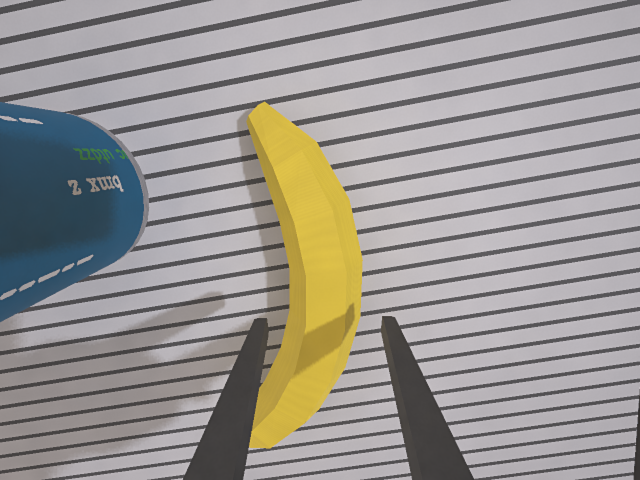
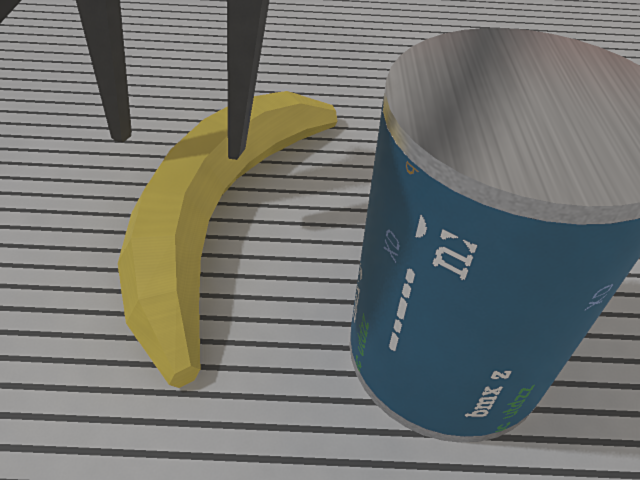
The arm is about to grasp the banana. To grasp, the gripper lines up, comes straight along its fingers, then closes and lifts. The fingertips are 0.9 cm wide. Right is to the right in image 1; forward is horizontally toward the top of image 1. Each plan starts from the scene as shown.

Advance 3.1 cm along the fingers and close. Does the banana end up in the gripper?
Yes.

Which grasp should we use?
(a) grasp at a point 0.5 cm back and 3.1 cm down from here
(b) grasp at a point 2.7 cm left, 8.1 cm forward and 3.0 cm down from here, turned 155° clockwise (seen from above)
(a)

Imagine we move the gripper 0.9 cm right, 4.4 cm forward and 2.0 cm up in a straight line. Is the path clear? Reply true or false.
true

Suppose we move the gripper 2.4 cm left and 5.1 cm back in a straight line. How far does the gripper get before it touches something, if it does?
All the way

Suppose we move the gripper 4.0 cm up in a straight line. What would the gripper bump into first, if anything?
Nothing
